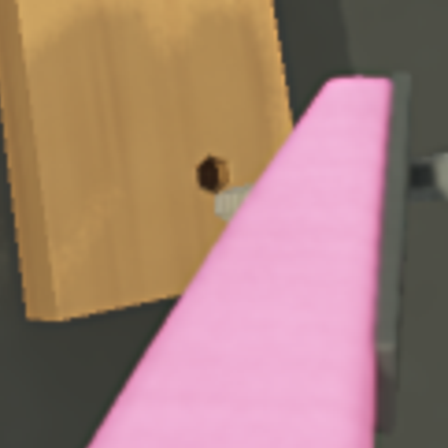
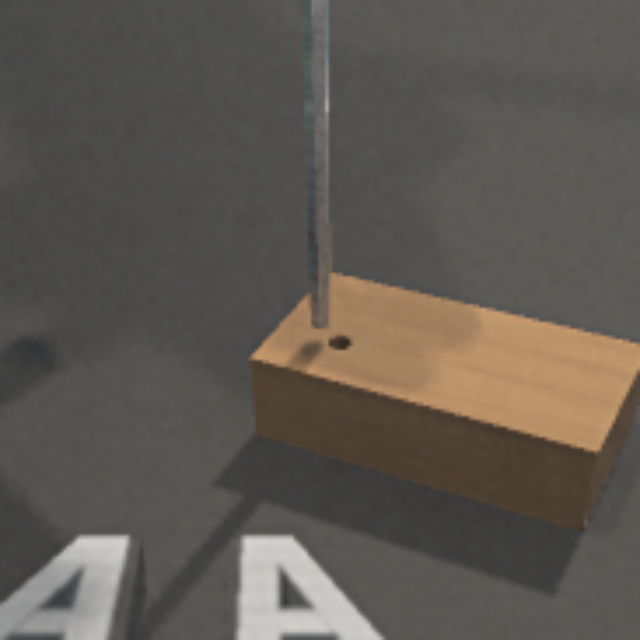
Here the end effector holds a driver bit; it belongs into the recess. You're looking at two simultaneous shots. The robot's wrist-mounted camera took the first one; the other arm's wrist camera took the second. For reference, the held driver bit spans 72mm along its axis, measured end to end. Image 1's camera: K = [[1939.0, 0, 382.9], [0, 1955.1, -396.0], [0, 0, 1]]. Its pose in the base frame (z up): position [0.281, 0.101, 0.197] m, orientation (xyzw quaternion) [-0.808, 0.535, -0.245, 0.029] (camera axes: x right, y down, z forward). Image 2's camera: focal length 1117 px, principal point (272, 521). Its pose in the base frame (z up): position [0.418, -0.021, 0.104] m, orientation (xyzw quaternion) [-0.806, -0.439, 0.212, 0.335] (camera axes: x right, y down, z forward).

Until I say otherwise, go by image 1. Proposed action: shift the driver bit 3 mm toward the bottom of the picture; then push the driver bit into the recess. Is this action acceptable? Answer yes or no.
No. That move goes the wrong way. Roll the driver bit 12° anticlockwise, as seen from its rear end. Shift the driver bit 3 mm toward the top of the picture. Then push it straight in.
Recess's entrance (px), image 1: (214, 174)
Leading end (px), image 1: (227, 205)
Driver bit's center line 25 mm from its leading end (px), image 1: (318, 193)
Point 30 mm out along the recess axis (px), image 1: (321, 155)
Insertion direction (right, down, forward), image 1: [-0.37, 0.31, 0.88]
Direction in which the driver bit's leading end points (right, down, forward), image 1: [-0.37, 0.31, 0.88]
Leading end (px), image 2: (320, 324)
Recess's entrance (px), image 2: (340, 342)
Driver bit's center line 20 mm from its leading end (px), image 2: (318, 191)
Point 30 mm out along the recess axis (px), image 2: (338, 137)
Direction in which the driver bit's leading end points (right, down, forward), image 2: [0.05, 0.73, 0.69]
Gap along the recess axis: 2 mm
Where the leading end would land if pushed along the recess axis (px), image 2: (321, 338)
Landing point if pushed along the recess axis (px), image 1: (220, 206)
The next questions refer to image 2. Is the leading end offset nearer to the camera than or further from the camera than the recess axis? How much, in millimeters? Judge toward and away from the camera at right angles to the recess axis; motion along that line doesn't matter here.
1 mm further
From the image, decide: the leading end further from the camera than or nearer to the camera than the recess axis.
Further
